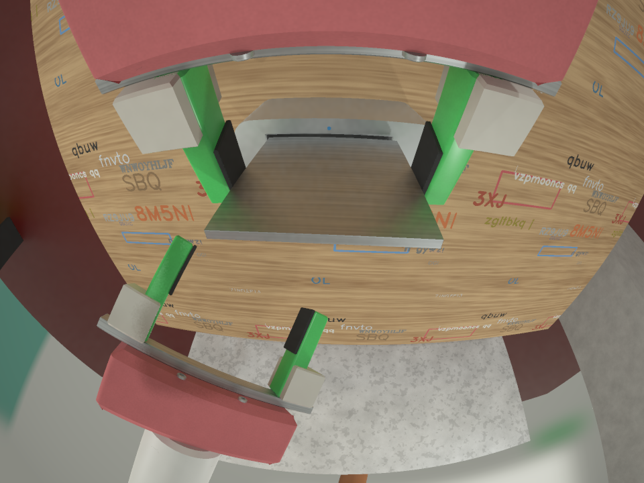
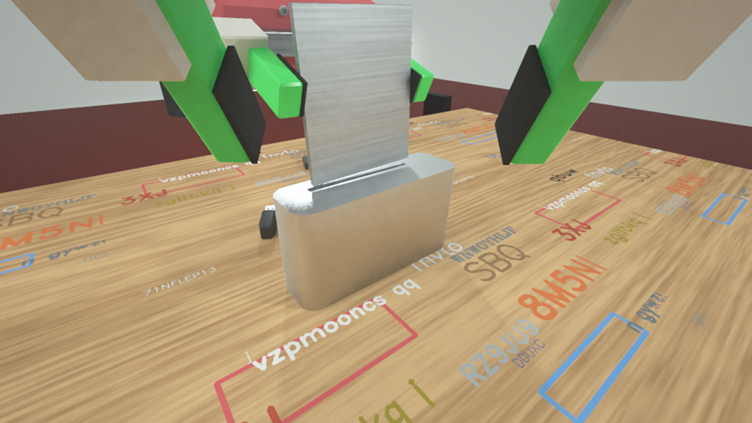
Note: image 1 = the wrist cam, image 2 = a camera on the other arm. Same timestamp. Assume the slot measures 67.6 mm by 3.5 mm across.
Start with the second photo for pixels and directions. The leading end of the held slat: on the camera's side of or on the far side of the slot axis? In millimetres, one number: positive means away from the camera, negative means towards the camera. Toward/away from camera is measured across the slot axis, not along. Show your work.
The second photo: leading end at [363, 170], slot at [360, 175]
The first photo: leading end at [332, 140], slot at [329, 137]
Let g be the gap along the axis, d the offset away from the second photo's camera, and s the offset to the right in the second photo
s ≈ 1.8 mm
In the second photo it looks 3.1 mm out along the axis: 0.92 g + 0.39 d = 3.1
In the first photo it looks 1.3 mm out along the axis: 0.33 g - 0.79 d + 0.52 s = 1.3
Solving: g = 3.0 mm, d = 0.8 mm
Answer: 0.8

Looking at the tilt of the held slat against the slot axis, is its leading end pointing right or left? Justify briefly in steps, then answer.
Leading end at [363, 170]
50 mm back along its center line: [360, 77]
If it were straight, that would be at [363, 77]
The difference has a component of 3.5 px left
At about 1.97 px/mm, that's 3.5 / 1.97 = 1.8 mm
Its rear end leans asin(1.8 / 50) = 2° that way, so its leading end points right
Answer: Right
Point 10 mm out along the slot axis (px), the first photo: [328, 143]
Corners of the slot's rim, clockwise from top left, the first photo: [266, 135], [392, 137], [391, 143], [266, 141]
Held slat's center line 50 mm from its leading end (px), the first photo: [327, 183]
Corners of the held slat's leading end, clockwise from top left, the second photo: [310, 185], [404, 156], [408, 157], [313, 186]
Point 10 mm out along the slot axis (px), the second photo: [360, 159]
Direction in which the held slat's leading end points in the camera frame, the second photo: [0.02, 0.87, 0.49]
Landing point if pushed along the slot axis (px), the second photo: [363, 175]
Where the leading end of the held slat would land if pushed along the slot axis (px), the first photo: [332, 138]
